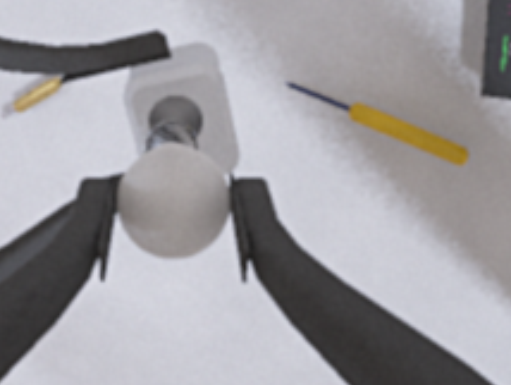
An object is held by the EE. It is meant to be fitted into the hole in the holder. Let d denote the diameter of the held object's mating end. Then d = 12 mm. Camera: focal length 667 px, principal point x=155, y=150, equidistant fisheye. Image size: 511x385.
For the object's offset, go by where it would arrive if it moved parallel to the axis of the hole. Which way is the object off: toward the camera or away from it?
Away from the camera, 1.4 mm.
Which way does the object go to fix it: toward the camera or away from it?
Toward the camera, 1.4 mm.
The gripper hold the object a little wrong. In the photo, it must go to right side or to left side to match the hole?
Right side
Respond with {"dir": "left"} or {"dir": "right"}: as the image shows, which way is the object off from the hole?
{"dir": "left"}
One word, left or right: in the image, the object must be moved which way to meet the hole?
right
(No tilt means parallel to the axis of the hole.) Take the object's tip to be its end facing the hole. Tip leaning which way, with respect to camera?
Toward the camera.
